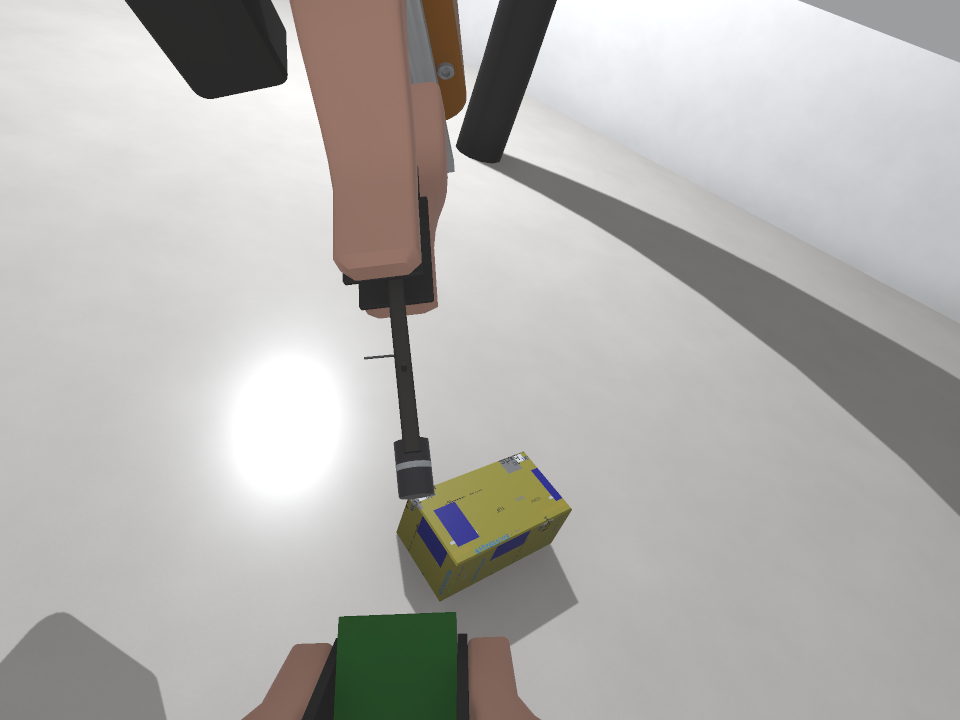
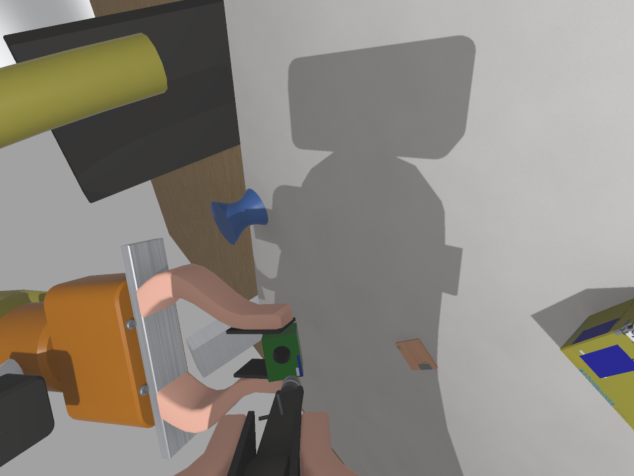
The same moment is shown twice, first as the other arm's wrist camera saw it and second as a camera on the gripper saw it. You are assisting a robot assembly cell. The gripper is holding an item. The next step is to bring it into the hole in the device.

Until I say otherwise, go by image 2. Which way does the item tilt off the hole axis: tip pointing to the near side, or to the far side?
Far side
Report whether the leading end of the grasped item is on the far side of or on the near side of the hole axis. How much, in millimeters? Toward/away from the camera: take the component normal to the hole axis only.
Far side, 2.8 mm
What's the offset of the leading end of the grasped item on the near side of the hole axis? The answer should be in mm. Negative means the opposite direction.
-2.8
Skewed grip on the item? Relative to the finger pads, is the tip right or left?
Right
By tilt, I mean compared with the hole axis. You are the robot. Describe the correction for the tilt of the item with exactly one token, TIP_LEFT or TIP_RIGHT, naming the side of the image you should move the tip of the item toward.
TIP_LEFT
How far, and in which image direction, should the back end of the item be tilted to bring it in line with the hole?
4° to the right
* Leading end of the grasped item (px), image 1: (416, 496)
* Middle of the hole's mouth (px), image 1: (392, 614)
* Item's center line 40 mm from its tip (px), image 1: (397, 308)
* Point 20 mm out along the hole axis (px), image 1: (394, 498)
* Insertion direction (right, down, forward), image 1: [0.04, 0.92, -0.38]
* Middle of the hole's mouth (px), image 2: (281, 354)
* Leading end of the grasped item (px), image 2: (291, 384)
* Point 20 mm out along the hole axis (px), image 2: (279, 375)
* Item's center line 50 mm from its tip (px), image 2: (274, 457)
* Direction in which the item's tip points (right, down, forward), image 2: [0.02, 0.00, 1.00]
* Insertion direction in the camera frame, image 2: [-0.05, -0.09, 0.99]
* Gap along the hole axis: 20.9 mm
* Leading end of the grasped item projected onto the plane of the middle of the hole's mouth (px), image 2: (292, 361)
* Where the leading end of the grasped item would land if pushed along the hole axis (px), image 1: (416, 613)
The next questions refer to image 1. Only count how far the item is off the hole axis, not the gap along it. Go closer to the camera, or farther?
Closer.
